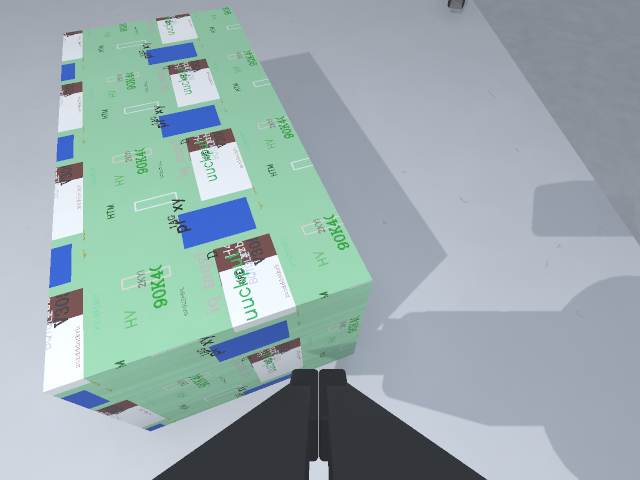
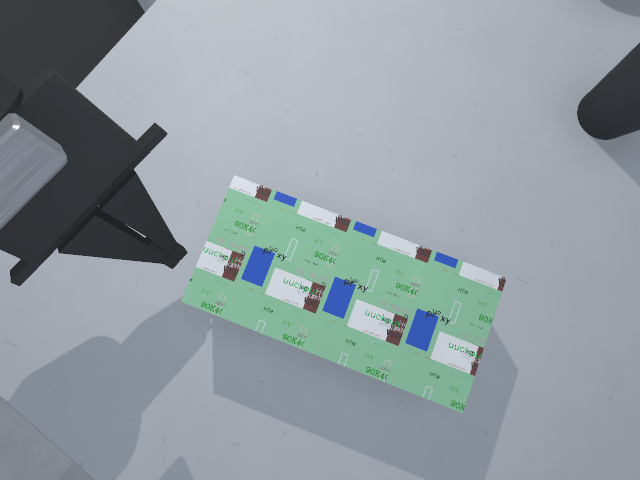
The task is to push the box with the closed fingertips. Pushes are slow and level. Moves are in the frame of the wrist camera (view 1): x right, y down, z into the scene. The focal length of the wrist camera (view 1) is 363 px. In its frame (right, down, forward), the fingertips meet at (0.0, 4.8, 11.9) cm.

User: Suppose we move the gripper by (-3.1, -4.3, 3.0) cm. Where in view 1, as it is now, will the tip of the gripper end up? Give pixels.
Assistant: (242, 251)

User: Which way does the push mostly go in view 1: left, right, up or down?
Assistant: up

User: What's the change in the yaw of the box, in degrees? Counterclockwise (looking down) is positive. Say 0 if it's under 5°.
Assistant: 0

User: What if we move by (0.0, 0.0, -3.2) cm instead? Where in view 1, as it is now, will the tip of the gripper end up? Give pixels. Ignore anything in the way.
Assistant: (318, 439)

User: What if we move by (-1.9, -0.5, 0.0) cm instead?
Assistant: (258, 370)

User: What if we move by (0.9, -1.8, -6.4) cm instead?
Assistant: (378, 438)

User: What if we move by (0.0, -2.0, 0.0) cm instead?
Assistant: (318, 325)

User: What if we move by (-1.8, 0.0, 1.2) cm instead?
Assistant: (268, 372)

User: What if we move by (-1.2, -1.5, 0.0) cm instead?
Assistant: (283, 338)

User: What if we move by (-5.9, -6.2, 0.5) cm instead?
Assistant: (144, 198)
